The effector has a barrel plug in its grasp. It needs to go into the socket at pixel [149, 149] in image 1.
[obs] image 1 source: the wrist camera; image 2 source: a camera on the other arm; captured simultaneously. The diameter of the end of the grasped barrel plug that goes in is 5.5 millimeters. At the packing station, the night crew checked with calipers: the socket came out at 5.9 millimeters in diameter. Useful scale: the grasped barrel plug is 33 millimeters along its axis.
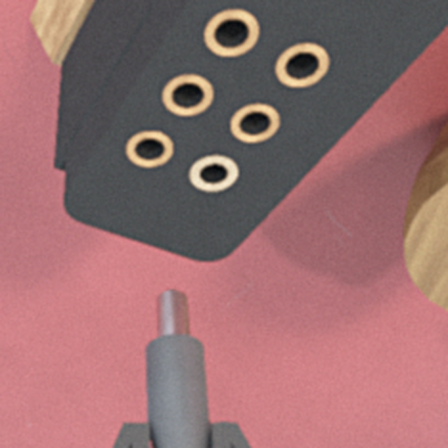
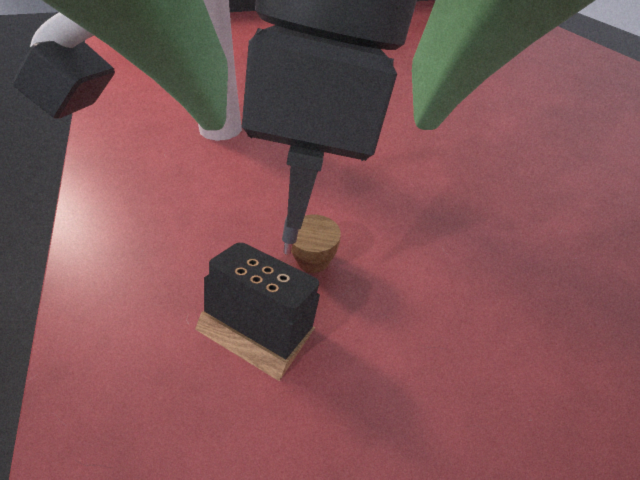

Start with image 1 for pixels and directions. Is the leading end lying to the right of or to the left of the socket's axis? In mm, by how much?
3.0 mm right
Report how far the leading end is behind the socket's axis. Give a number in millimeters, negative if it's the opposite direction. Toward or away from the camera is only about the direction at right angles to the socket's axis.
6.6
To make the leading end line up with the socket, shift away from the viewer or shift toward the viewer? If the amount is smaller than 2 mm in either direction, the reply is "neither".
toward
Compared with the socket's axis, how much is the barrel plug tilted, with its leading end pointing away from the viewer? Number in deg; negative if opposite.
-1.5
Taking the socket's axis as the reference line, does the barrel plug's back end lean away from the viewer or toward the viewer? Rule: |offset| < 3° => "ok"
ok
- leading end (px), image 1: x=171, y=295
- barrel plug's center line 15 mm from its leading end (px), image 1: x=175, y=370
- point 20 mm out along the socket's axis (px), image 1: x=152, y=228
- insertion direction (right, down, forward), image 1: [0.00, -0.80, 0.60]
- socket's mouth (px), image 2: x=272, y=287
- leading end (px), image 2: x=286, y=253
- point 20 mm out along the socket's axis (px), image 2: x=275, y=265
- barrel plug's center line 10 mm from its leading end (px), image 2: x=288, y=241
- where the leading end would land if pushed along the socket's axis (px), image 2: x=281, y=286
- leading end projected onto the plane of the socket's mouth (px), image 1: x=166, y=173
